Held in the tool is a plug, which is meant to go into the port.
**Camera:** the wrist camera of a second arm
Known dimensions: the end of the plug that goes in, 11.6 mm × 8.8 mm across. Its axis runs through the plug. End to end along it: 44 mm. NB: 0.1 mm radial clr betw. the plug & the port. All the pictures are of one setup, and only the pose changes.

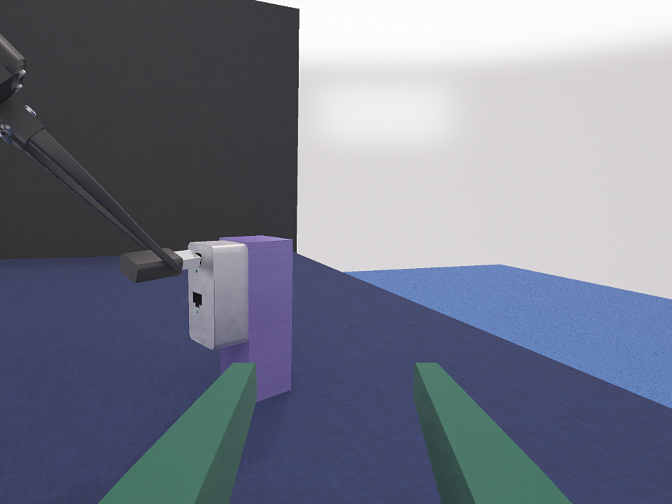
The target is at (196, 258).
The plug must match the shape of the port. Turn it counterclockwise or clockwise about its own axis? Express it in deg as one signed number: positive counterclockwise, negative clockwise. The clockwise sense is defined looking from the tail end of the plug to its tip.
20
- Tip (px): (194, 258)
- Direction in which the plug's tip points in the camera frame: [0.59, -0.11, 0.80]

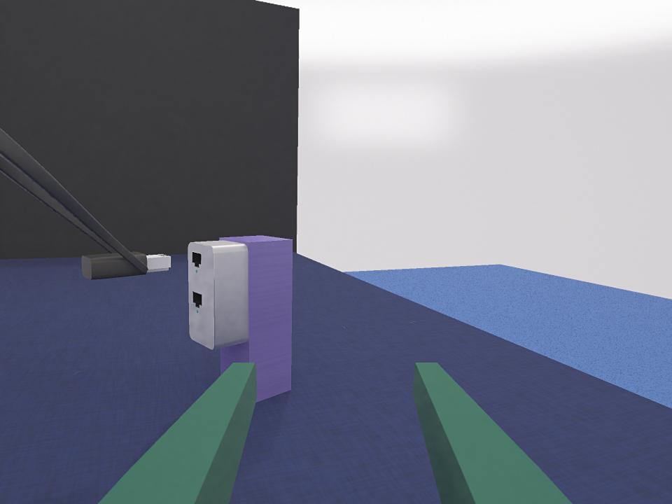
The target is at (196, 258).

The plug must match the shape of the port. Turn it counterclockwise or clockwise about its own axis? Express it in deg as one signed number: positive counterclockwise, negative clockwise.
0
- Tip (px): (166, 260)
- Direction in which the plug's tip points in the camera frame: [0.72, -0.06, 0.69]

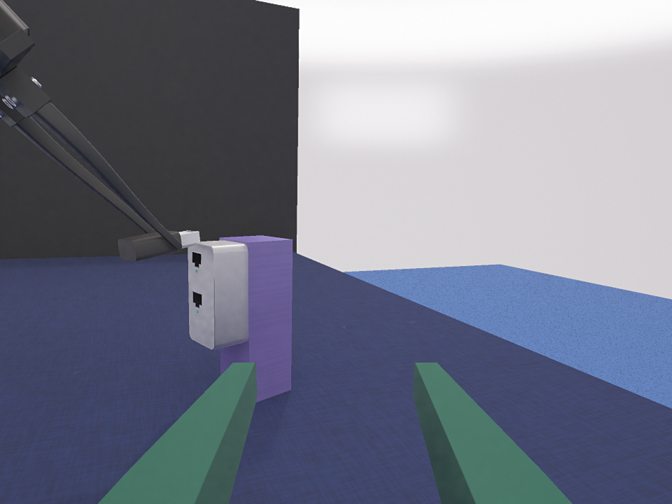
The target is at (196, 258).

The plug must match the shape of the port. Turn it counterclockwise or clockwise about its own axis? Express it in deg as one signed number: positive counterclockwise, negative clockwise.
0
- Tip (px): (194, 236)
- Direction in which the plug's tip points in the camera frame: [0.60, -0.20, 0.78]

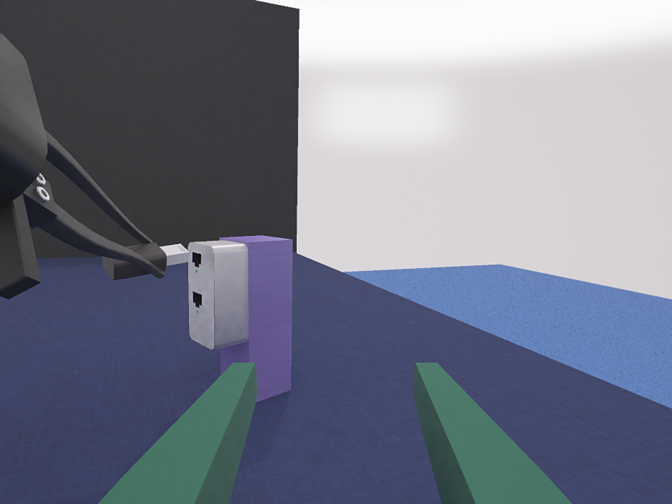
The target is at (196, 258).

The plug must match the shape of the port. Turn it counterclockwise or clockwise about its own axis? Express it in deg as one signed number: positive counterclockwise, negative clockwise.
20
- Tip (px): (184, 252)
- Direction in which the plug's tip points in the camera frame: [0.72, -0.15, 0.68]

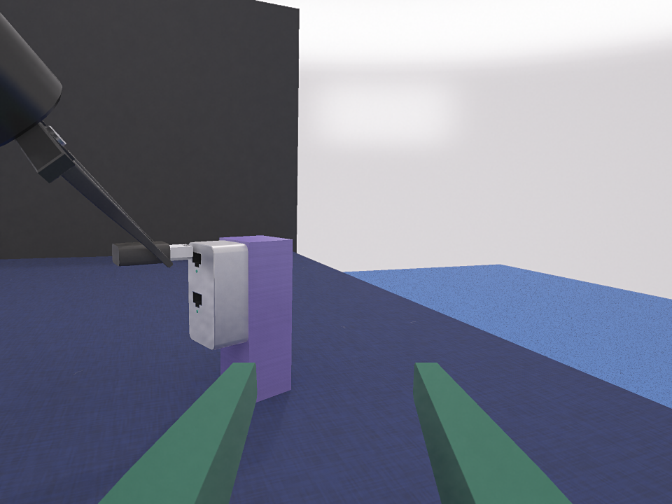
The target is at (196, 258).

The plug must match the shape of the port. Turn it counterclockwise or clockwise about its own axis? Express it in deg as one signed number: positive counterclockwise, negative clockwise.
2
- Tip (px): (189, 250)
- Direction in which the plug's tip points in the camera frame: [0.79, -0.06, 0.61]

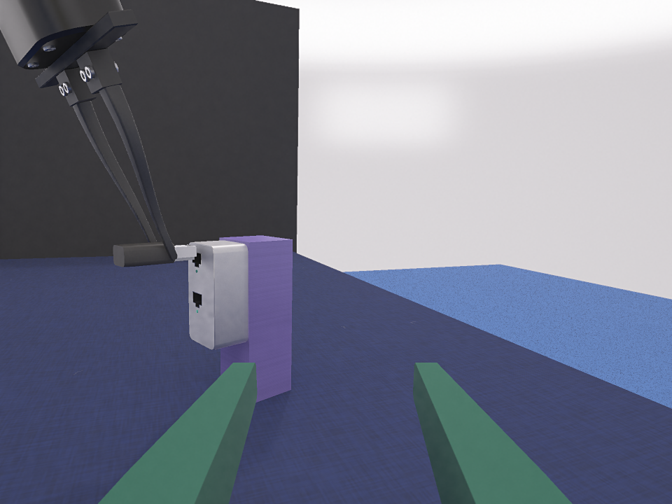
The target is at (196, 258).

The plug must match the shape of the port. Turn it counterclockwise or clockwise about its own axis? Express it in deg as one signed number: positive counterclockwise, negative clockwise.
-2
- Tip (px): (192, 250)
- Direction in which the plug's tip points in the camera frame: [0.72, -0.06, 0.69]

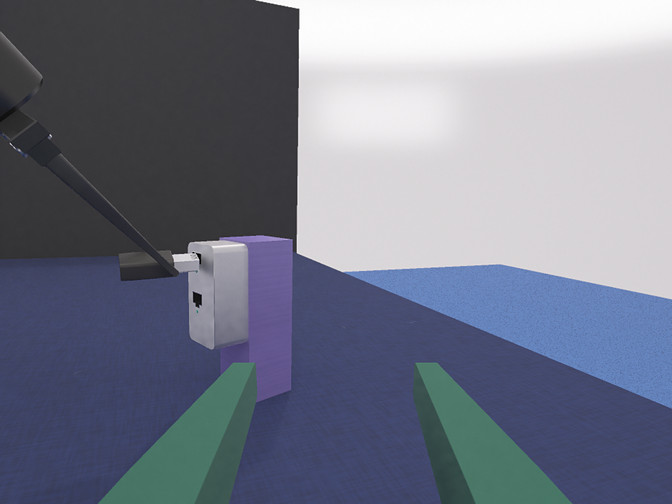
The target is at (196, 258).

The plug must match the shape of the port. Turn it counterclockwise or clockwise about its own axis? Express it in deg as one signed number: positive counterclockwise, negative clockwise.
14
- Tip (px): (197, 261)
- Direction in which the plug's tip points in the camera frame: [0.89, -0.06, 0.45]

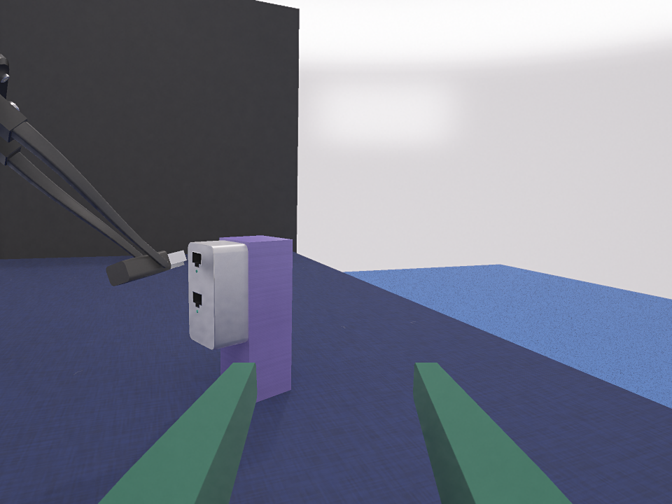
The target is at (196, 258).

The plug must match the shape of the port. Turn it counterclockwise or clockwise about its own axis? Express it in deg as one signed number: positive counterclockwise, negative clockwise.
-18
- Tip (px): (179, 257)
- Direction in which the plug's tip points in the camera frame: [0.47, -0.19, 0.86]
